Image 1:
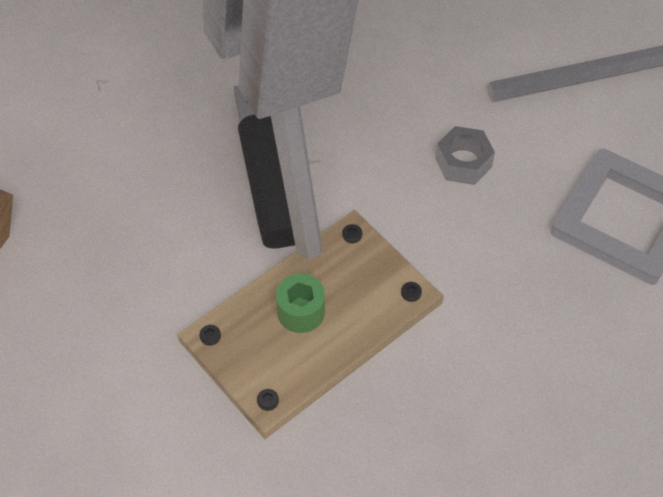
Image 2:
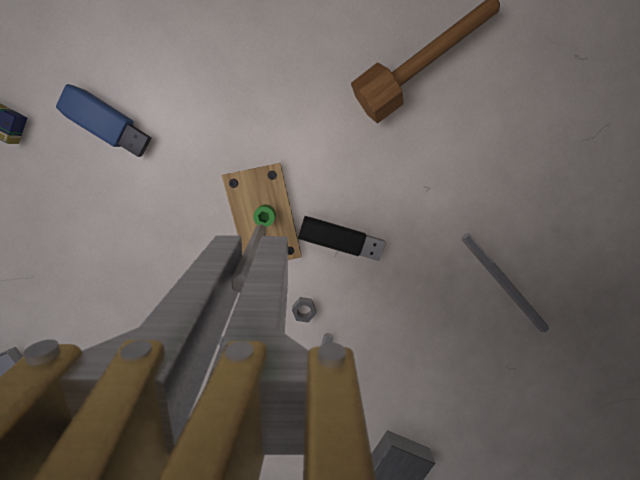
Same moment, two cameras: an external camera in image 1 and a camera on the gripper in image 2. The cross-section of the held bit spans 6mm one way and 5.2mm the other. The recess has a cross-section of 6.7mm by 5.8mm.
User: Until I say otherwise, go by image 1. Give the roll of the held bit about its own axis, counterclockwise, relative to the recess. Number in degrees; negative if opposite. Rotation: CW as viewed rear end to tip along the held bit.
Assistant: -13
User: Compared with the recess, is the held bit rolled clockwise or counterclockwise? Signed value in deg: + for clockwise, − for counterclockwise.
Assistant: 13
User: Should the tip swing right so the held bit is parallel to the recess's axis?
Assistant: No
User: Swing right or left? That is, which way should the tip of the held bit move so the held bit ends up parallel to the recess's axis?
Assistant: Left
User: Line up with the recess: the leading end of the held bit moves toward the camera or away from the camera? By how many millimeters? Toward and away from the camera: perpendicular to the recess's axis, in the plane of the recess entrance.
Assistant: Toward, 2.1 mm
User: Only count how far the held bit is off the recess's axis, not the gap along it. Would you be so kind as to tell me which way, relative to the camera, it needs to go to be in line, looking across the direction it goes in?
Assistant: Toward the camera
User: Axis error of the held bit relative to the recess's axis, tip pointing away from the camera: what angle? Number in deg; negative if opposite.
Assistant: -3
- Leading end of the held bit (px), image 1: (309, 249)
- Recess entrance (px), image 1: (300, 294)
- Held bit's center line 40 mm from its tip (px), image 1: (288, 130)
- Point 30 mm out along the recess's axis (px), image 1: (297, 222)
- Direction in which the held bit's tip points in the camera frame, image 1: [0.08, 0.57, 0.82]
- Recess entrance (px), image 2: (263, 217)
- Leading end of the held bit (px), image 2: (261, 229)
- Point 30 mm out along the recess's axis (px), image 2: (254, 230)
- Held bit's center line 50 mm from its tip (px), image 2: (252, 254)
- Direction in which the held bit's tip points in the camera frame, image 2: [-0.10, -0.20, 0.97]
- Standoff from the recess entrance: 16.0 mm
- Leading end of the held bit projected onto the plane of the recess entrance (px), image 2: (265, 222)
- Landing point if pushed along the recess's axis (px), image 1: (310, 286)
